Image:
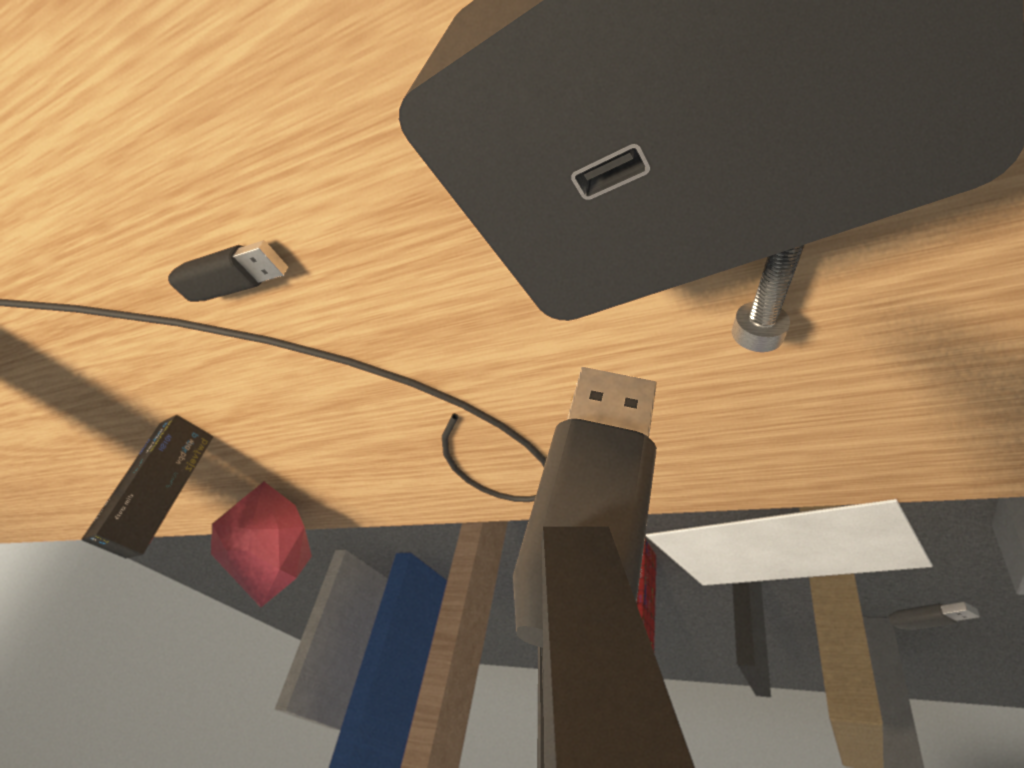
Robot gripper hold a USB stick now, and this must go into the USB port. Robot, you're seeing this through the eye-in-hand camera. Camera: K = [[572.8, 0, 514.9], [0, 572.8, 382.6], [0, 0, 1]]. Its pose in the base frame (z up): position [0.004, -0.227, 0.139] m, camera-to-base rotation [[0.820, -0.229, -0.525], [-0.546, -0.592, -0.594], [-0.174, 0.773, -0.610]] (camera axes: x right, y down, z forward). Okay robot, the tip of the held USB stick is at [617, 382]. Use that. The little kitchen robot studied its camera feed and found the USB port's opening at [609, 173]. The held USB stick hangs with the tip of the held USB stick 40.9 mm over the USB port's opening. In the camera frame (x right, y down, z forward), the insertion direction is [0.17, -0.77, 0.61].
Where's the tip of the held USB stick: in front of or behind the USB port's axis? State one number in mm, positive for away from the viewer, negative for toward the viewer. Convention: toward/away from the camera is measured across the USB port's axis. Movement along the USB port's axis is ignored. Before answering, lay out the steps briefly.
Tip at [617, 382], USB port at [609, 173]
Gap along the axis ≈ 40.9 mm
Pushed straight in, it lands at [630, 227]
Its miss has a component of 52.7 px away from the viewer
Scale that way ≈ 4.48 px/mm
Offset = 52.7 / 4.48 = 11.8 mm
Answer: 11.8
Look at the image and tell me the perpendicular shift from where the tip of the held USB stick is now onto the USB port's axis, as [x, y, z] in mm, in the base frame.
[1.7, 12.7, 0.0]
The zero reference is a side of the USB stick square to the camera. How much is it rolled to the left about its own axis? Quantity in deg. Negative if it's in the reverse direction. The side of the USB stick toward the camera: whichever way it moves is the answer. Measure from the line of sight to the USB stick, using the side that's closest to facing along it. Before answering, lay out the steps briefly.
Across its tip, its midline runs from [580, 375] to [654, 389]
Square to the camera, that would run from [580, 374] to [654, 390]
So it's rolled about 0°
Answer: 0
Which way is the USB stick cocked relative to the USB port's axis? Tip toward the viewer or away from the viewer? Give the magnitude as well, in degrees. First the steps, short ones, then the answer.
If it were straight, the USB stick would be seen about 51° from end-on
It's seen about 47° from end-on
Its rear end leans 51 - 47 = 4° toward the viewer, so its tip points away from the viewer
Answer: 4° away
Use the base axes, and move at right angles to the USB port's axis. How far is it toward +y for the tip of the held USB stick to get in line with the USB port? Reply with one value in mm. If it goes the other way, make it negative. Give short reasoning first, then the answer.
Move to the right ≈ -5.1 mm, along [0.86, -0.51, 0.00]
Move away from the viewer ≈ -11.8 mm, along [-0.51, -0.86, 0.00]
y: -5.1 × -0.51 + -11.8 × -0.86 = 12.7 mm
Answer: 12.7
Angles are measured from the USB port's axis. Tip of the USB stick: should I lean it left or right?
Left.
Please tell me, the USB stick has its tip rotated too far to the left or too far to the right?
Too far to the right.
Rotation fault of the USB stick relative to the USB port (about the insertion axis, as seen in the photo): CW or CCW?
CW
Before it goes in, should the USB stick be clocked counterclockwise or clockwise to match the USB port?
counterclockwise
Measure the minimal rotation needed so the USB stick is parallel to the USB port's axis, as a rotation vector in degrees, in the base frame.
[6, 2, 0]
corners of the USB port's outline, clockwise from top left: [573, 176], [635, 146], [647, 170], [586, 197]
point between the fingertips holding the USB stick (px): [570, 559]
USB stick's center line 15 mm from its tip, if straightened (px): [610, 462]
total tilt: 6°
